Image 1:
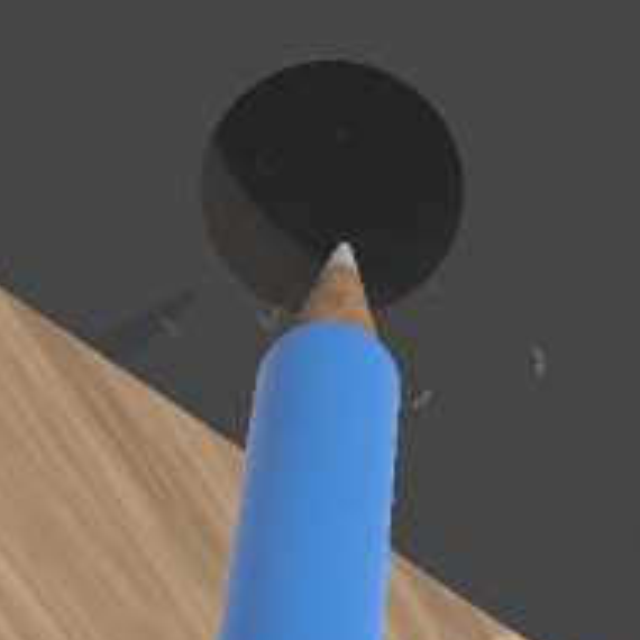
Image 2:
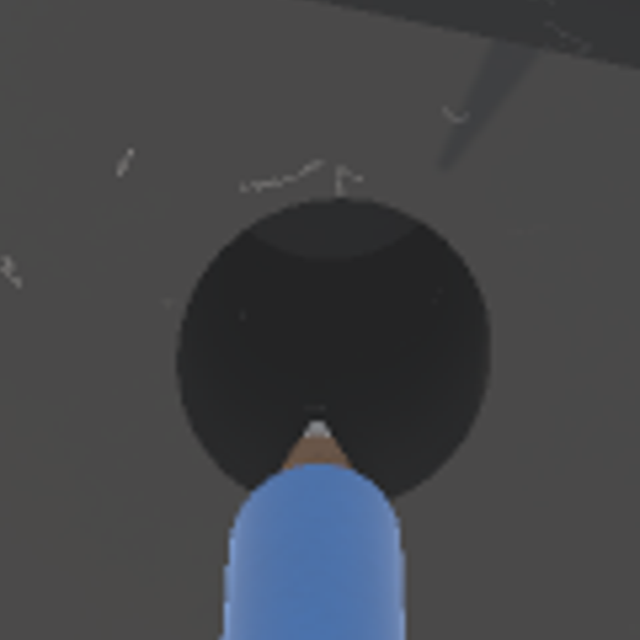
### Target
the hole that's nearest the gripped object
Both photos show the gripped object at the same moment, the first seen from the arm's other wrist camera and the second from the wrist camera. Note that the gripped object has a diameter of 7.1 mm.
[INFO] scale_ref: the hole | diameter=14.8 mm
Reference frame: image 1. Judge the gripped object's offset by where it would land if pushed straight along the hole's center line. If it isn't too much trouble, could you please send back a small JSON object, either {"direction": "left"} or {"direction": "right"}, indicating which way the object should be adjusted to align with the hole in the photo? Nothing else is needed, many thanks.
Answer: {"direction": "left"}
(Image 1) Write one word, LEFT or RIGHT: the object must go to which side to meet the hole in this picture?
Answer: LEFT
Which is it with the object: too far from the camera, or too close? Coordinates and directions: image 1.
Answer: Too close to the camera, 0.6 mm.
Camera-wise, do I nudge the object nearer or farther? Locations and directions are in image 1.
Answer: farther
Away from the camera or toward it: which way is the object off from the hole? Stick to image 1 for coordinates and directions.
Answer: toward
